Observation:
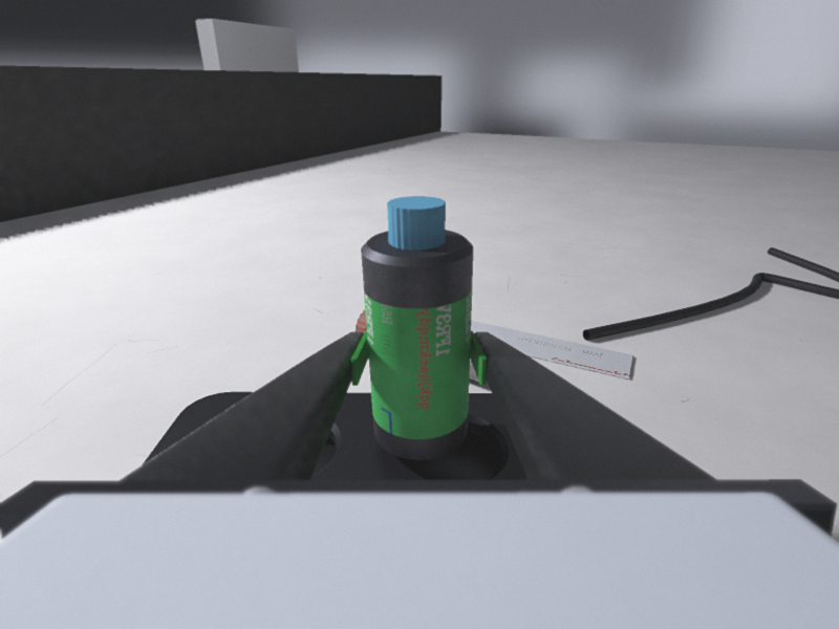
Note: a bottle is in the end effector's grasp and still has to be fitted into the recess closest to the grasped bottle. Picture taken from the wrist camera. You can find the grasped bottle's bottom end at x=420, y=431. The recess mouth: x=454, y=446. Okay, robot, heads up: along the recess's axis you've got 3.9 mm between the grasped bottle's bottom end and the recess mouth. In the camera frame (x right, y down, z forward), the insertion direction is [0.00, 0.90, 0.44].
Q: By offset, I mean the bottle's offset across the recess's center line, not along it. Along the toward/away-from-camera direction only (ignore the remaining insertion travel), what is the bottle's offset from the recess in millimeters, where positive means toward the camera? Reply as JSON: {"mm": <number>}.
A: {"mm": -3.2}
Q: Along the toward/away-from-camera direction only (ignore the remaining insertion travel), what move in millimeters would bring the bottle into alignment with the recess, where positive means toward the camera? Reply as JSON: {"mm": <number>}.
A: {"mm": 3.2}
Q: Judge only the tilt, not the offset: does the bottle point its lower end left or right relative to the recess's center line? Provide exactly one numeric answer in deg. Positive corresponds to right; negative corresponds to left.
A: 1
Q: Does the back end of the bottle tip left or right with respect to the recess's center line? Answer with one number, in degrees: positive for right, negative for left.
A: -1
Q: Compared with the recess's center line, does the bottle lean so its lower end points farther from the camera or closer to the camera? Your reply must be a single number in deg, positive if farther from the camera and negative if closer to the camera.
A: 0
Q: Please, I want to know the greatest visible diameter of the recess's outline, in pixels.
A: 97
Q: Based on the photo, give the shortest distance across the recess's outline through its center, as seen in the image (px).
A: 66
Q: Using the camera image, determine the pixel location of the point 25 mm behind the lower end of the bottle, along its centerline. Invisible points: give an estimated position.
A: x=419, y=375
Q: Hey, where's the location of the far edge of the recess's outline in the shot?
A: x=453, y=415
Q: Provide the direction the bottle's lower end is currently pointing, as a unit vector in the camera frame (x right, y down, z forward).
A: [0.01, 0.90, 0.44]
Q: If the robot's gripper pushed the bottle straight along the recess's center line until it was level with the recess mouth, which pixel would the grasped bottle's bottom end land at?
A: x=420, y=439
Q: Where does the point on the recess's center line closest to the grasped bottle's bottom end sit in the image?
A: x=454, y=437
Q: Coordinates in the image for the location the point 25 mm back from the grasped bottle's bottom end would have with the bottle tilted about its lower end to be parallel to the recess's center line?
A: x=420, y=375
